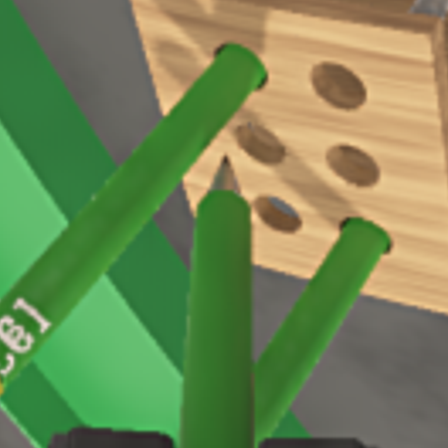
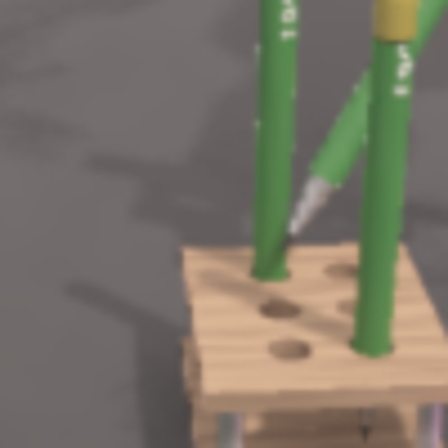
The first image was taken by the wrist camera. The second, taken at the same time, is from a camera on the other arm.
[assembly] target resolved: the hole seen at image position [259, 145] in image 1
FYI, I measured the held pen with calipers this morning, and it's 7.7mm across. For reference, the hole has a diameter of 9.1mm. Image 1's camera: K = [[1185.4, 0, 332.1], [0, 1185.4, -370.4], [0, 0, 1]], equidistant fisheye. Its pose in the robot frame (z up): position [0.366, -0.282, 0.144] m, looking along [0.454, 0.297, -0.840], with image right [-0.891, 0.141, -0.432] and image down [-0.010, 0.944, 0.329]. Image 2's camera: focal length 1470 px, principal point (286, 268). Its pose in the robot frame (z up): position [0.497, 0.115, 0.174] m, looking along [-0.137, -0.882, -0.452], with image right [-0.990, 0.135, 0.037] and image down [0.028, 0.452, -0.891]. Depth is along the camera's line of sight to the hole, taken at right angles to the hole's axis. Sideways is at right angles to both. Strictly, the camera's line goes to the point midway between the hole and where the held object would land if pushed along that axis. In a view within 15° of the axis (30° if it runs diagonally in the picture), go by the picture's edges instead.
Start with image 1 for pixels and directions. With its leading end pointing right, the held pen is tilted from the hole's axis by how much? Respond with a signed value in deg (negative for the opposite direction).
-16
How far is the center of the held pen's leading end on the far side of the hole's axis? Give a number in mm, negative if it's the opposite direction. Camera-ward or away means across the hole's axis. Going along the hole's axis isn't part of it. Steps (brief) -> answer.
Image 1: leading end at (225, 156), hole at (259, 145)
Image 2: leading end at (282, 250), hole at (279, 309)
Let g be the gap along the axis, d the offset away from image 1's camera, and s the offset to the right in image 1
s ≈ -3.0 mm
In image 1 it looks 4.5 mm out along the axis: 0.8 g + 0.6 d + 0.01 s = 4.5
In image 2 it looks 12.3 mm out along the axis: 0.88 g - 0.42 d - 0.22 s = 12.3
Solving: g = 10.3 mm, d = -6.2 mm
Answer: -6.2
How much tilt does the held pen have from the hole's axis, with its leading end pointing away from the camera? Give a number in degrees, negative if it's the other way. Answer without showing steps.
32
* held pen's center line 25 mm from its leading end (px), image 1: (222, 240)
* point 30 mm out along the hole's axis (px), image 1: (160, 272)
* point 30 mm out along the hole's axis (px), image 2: (284, 177)
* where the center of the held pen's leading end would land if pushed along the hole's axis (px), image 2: (280, 293)
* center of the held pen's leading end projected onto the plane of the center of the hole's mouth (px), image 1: (258, 115)
